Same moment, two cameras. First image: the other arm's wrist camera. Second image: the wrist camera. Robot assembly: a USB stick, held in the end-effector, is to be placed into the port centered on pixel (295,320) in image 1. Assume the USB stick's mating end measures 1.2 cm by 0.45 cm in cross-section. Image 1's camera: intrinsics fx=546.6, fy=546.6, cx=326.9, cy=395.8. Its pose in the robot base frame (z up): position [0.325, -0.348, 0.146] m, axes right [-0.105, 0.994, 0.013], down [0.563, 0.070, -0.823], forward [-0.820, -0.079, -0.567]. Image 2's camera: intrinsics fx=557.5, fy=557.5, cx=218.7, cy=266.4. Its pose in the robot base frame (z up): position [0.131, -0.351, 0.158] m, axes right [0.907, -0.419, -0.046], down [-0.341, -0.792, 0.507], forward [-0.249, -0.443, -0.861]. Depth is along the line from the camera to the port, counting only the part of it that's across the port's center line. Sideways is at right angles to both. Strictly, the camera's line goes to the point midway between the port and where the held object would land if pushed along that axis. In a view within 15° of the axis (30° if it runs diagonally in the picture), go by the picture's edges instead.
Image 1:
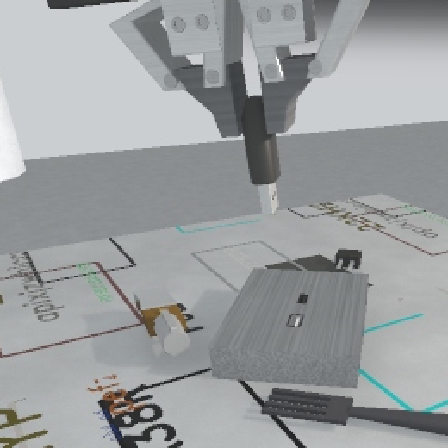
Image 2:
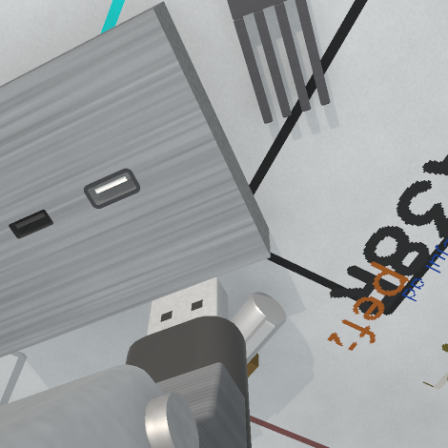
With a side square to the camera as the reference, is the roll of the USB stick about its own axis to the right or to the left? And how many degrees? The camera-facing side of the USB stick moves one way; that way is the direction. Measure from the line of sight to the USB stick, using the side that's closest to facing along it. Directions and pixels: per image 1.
Hard to tell from this view: probably between 30 deg left and 2 deg left. A closer look or another angle would help.
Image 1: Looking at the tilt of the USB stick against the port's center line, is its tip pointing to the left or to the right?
right
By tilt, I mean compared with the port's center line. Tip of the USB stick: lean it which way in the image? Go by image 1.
Left
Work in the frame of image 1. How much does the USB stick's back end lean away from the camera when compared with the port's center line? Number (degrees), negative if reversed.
1
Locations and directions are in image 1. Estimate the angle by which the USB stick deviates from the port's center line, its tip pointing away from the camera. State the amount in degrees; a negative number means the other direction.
-1
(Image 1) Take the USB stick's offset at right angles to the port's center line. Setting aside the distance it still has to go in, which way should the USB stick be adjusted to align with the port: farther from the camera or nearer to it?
Farther
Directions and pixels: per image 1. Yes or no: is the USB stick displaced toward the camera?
Yes
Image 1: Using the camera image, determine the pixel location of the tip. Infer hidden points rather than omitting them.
(270, 210)
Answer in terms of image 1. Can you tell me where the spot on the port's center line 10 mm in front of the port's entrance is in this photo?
(295, 302)
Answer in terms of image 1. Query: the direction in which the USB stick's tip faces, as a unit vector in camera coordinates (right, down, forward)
[0.09, 0.82, 0.56]
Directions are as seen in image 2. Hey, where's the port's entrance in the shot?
(111, 189)
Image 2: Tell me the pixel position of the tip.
(189, 298)
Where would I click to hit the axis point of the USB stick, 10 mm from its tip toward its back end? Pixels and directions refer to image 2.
(186, 339)
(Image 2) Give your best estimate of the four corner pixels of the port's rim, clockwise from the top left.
(86, 189), (127, 171), (137, 188), (96, 205)
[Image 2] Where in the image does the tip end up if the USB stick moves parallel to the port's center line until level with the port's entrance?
(211, 164)
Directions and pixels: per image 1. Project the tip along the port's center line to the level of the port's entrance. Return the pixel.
(276, 346)
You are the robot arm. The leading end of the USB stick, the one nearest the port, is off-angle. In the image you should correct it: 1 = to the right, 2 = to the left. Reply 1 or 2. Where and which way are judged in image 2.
1
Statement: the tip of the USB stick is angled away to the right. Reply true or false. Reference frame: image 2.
false
